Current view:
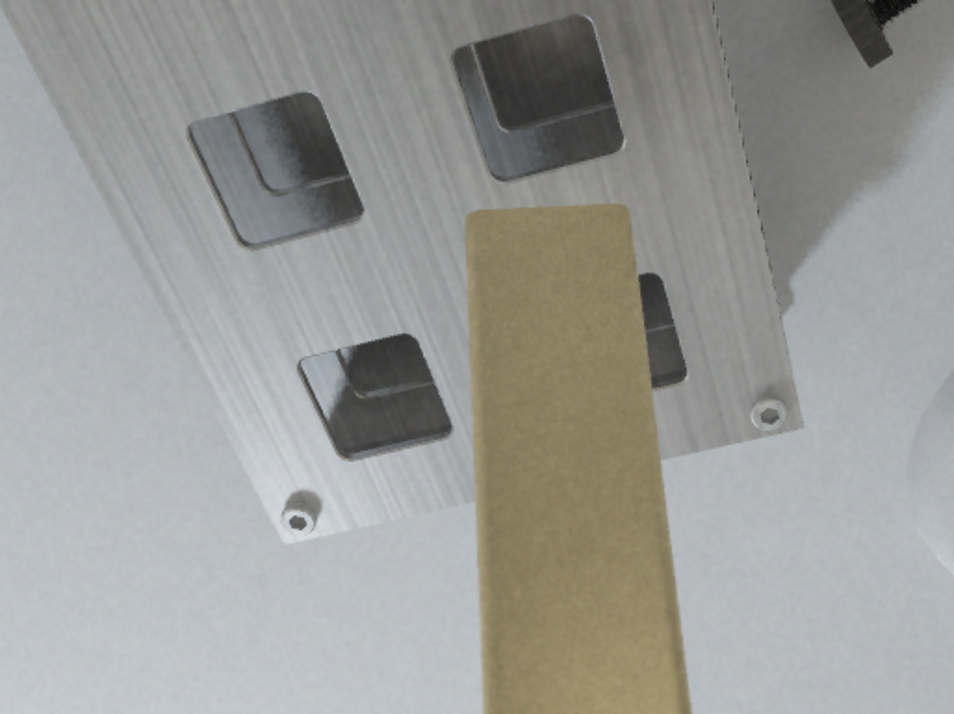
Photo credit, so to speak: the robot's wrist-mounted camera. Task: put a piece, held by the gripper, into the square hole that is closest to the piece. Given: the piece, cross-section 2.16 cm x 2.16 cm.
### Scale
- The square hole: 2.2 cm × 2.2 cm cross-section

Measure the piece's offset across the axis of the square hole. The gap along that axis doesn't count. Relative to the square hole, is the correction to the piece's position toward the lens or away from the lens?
Toward the lens
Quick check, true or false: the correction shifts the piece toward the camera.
True
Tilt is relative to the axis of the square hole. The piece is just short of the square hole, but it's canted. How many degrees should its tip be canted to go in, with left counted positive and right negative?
-7°
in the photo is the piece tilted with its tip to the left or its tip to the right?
left
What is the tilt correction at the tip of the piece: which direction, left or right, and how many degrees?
Right, 7°
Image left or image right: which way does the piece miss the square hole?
Image right
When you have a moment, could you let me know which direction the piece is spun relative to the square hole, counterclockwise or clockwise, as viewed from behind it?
Clockwise
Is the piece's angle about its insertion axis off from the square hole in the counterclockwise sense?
No.
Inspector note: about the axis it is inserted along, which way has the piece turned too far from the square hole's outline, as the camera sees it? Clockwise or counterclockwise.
clockwise
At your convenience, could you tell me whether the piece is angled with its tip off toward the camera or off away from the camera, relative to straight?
Toward
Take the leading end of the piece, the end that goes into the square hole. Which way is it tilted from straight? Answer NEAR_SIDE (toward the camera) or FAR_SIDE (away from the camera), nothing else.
NEAR_SIDE
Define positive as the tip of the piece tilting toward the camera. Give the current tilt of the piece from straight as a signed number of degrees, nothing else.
20
